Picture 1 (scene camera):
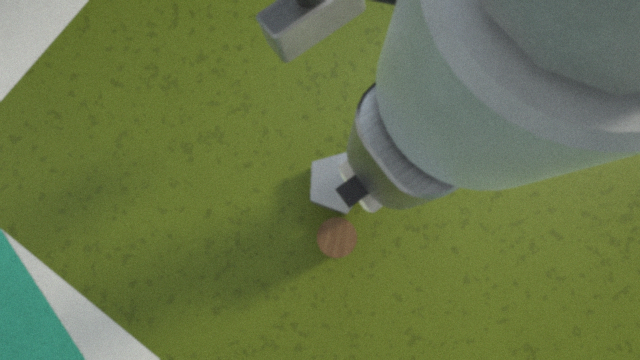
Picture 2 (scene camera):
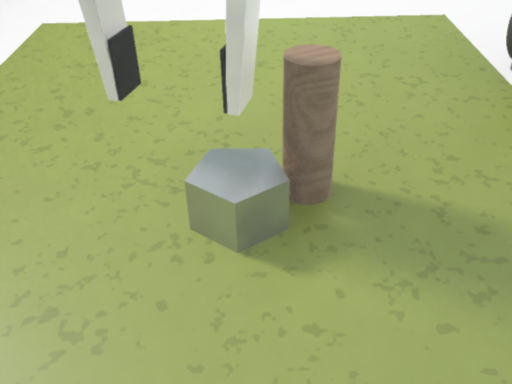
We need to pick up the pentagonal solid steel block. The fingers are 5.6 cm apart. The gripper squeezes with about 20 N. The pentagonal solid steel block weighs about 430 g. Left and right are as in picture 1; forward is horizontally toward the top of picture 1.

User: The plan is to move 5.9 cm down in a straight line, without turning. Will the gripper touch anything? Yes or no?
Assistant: Yes
